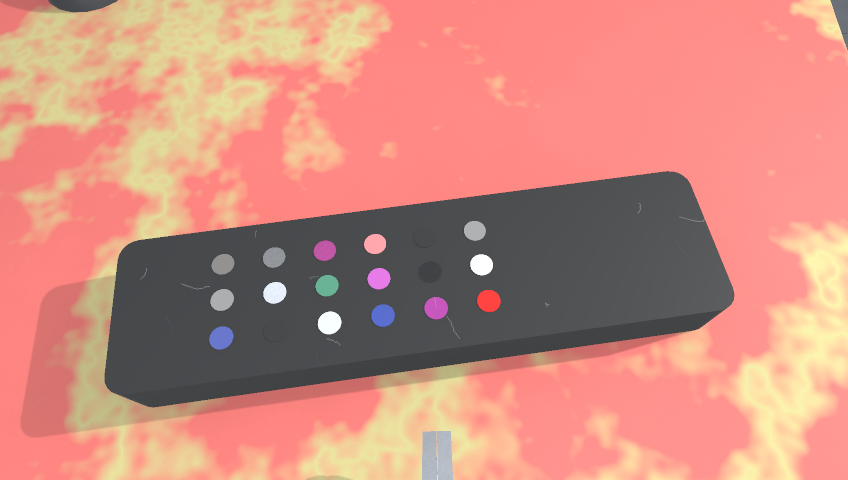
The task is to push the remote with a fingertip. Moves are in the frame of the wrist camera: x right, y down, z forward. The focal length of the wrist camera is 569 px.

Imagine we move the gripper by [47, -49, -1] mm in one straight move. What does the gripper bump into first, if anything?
Nothing

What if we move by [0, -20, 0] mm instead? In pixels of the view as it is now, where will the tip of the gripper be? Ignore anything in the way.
[437, 383]

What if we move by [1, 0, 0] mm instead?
[439, 454]

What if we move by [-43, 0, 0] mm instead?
[282, 454]
